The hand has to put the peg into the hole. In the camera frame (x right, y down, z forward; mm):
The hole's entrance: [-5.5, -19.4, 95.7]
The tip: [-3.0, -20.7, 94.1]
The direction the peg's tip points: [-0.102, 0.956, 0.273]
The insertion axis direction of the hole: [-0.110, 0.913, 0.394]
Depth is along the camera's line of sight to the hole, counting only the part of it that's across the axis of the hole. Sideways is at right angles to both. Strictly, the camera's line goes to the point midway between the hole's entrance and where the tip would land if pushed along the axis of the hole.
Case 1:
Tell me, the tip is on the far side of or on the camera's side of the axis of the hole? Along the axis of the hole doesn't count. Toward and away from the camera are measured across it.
camera's side
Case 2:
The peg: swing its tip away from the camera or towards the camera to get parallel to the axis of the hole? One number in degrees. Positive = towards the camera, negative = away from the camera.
-7
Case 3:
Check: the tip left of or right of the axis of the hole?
right
